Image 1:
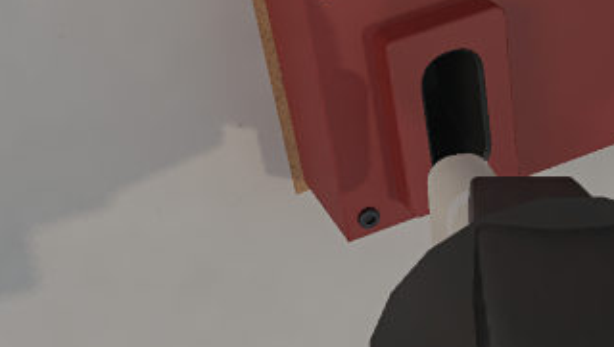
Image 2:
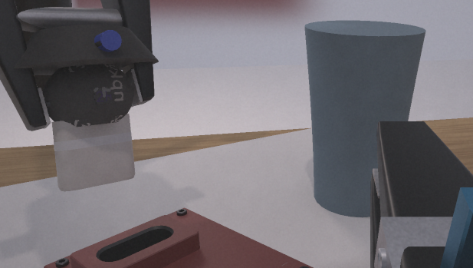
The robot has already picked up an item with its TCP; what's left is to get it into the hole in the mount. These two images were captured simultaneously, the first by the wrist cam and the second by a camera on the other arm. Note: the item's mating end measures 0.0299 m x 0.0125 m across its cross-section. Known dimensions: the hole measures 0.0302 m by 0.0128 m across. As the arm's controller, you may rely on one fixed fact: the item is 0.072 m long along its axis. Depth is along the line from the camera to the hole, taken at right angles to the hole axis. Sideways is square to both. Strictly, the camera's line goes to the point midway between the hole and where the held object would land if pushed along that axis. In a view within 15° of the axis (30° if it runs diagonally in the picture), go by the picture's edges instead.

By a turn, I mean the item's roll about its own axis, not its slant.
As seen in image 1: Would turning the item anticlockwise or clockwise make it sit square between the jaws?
Clockwise
